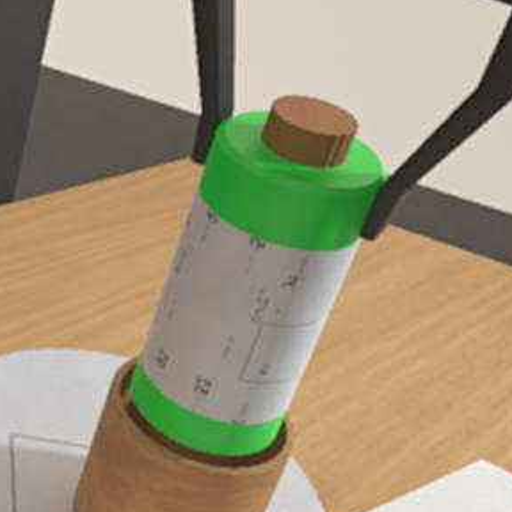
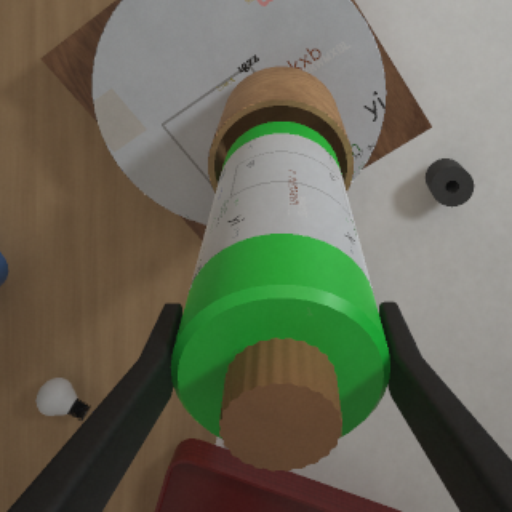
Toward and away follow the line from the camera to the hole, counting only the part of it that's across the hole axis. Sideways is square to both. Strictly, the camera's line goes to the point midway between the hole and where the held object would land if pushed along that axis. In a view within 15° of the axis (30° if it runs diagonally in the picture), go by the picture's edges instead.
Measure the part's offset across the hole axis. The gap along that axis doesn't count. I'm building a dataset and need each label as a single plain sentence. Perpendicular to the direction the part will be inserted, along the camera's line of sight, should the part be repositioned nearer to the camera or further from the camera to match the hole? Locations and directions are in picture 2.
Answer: It should be repositioned nearer to the camera.
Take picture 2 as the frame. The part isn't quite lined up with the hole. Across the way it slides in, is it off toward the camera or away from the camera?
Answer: away
